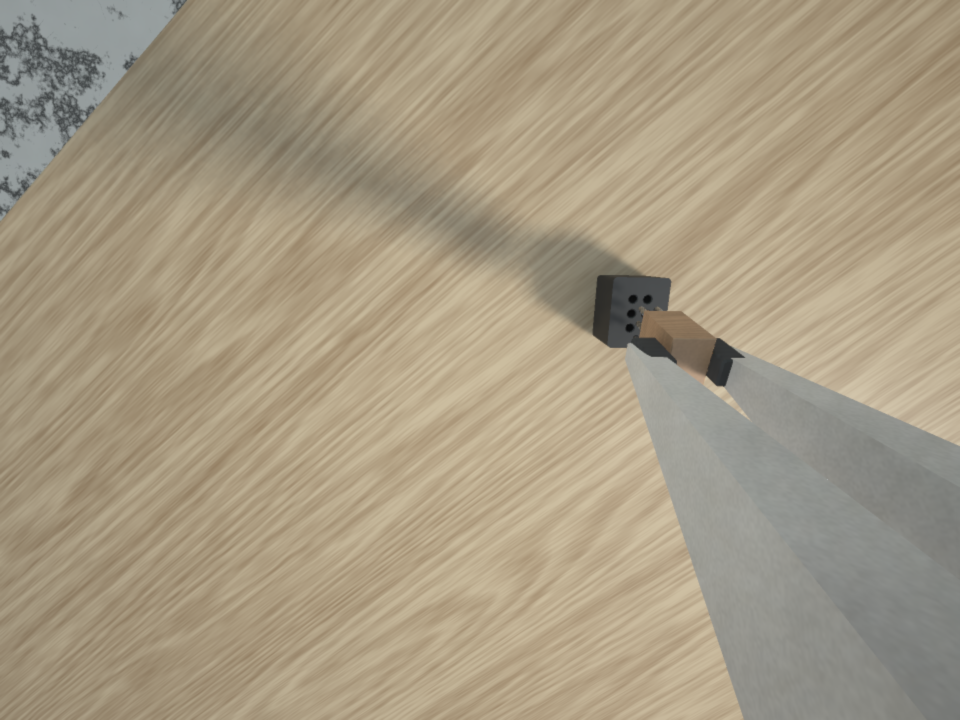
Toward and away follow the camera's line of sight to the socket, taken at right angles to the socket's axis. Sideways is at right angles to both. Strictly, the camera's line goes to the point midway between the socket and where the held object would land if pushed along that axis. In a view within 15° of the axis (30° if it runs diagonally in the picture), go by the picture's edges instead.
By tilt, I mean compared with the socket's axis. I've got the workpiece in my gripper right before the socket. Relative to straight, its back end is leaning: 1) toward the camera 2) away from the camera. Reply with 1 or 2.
2

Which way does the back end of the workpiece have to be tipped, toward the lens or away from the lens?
Toward the lens

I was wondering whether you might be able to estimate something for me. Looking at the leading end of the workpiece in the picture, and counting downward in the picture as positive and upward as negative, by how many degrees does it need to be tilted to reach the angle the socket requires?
+12°

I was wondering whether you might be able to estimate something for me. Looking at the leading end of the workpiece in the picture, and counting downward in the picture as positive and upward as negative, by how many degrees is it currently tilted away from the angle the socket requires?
-12°

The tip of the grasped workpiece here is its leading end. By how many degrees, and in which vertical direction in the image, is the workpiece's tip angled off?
12° up

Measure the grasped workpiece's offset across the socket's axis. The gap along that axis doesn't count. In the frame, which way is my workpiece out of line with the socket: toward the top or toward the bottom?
bottom
